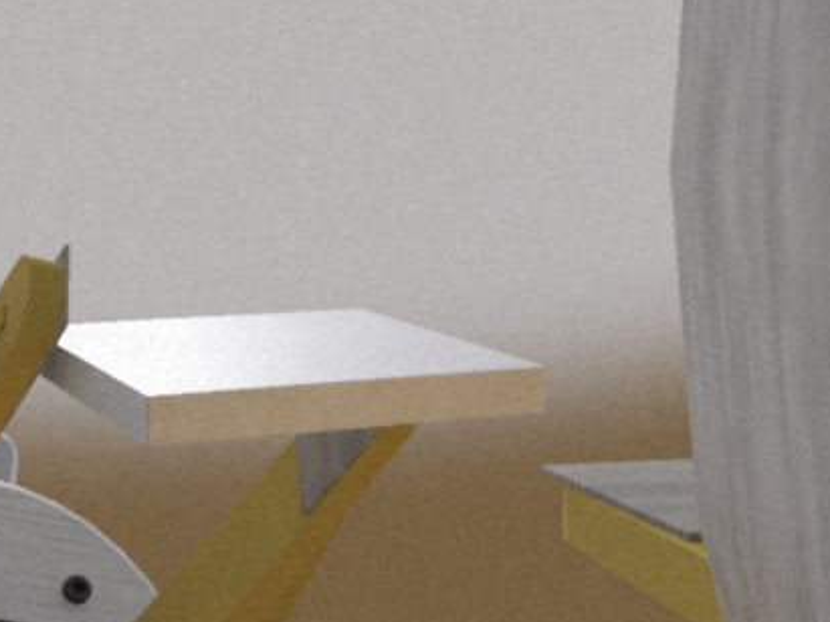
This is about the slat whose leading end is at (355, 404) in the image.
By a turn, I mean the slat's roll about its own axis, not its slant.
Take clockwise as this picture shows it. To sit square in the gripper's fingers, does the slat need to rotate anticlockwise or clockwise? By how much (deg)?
Clockwise, 16.0 deg
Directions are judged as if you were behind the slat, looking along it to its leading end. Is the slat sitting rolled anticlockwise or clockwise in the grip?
Clockwise
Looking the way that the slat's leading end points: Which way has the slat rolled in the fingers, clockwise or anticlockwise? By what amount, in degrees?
Clockwise, 16.0 deg
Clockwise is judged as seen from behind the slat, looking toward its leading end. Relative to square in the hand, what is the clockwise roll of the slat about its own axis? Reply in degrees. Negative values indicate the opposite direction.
16.0
